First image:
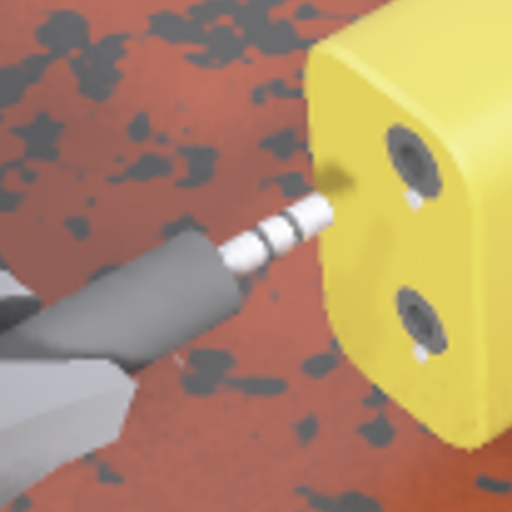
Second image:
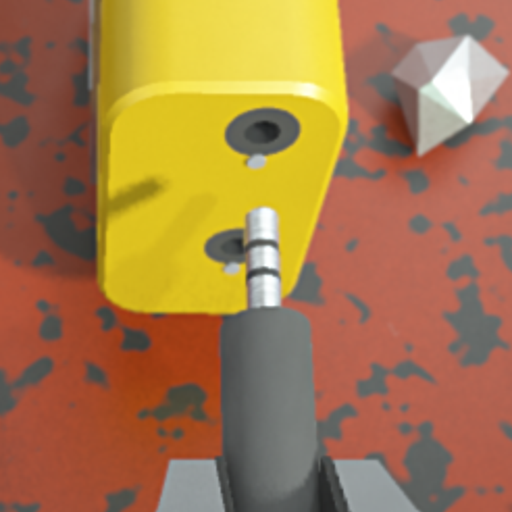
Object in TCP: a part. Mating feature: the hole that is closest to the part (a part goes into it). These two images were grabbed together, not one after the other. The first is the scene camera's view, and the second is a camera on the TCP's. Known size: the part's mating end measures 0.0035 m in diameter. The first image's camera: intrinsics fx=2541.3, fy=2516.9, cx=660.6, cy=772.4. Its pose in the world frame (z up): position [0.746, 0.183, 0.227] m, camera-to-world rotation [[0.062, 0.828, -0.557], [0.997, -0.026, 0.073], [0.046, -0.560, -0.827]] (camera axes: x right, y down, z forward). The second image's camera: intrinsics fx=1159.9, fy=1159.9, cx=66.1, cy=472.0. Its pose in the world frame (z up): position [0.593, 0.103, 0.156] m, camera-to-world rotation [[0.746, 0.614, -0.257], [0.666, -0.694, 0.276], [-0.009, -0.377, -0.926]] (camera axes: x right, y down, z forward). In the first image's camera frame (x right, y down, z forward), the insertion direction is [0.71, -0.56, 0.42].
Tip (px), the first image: (326, 207)
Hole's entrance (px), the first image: (413, 162)
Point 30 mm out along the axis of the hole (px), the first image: (174, 307)
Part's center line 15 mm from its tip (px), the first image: (203, 277)
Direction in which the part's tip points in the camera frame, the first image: [0.73, -0.54, 0.42]
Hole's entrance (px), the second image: (262, 132)
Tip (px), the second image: (260, 214)
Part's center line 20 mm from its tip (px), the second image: (266, 381)
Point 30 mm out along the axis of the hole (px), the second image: (277, 377)
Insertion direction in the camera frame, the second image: [0.01, -0.93, 0.38]
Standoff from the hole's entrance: 10.7 mm
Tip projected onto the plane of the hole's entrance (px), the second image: (256, 131)
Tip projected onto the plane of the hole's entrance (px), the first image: (408, 157)
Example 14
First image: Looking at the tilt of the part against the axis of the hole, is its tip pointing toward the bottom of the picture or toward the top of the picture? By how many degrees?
Down, 1 degree
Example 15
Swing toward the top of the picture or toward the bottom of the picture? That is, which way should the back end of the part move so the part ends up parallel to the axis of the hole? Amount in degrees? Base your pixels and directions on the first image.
Down, 1 degree
